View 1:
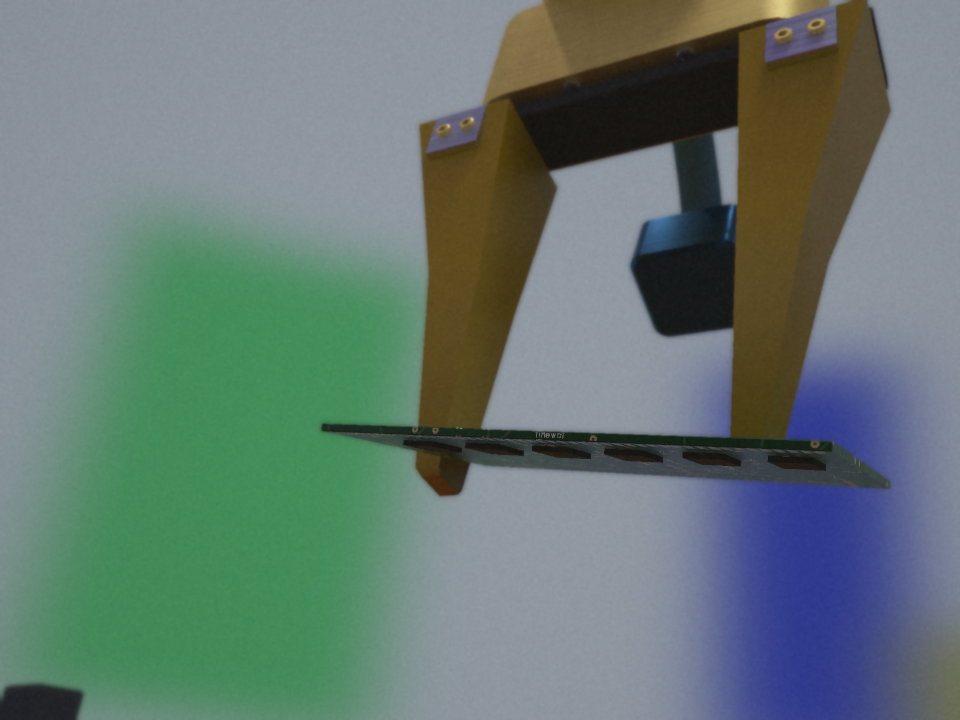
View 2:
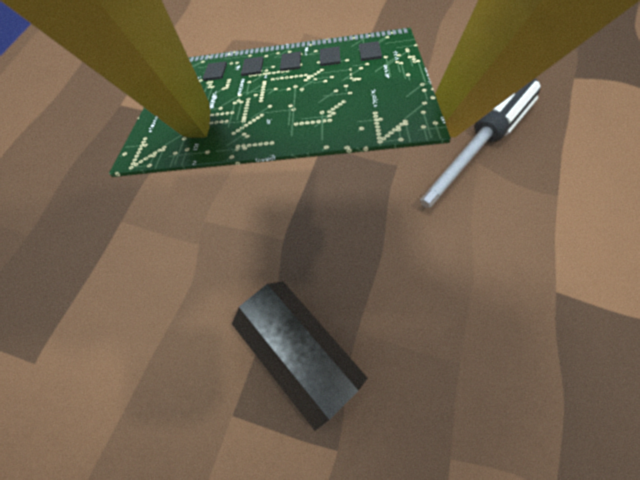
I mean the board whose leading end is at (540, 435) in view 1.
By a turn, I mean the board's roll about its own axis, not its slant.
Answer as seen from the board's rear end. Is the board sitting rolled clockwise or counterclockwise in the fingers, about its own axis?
counterclockwise
